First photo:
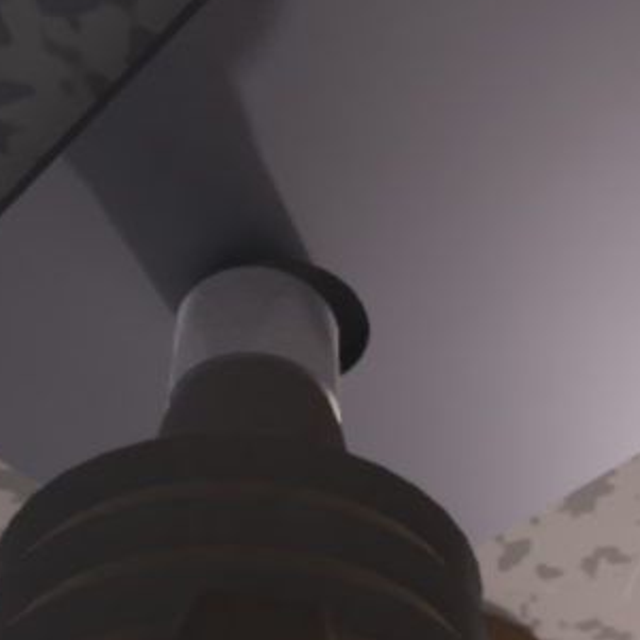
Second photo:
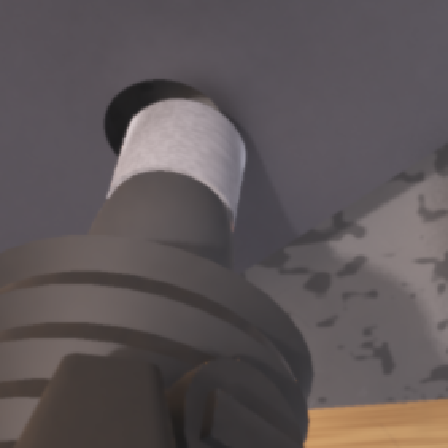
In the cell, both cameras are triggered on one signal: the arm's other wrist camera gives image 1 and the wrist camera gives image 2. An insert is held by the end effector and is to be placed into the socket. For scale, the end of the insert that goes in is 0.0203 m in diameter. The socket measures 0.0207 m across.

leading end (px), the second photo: (186, 146)
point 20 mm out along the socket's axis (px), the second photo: (155, 211)
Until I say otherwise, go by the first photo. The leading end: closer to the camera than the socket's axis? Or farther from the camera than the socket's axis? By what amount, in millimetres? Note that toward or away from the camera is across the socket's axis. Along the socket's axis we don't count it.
closer, 0.2 mm
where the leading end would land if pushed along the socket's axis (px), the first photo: (260, 318)
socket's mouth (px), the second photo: (165, 131)
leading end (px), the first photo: (258, 330)
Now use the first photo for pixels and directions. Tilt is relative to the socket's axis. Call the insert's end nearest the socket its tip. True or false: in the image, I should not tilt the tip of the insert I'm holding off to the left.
True
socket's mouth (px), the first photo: (290, 325)
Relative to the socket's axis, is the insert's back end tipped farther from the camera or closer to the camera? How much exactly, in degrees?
closer, 2 degrees
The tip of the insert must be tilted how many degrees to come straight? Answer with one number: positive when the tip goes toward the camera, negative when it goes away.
+2°
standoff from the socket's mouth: 2.5 mm
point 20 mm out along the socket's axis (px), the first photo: (273, 432)
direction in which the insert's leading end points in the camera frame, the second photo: [0.08, -0.79, 0.61]
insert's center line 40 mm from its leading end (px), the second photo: (143, 327)
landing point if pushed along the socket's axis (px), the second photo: (187, 137)
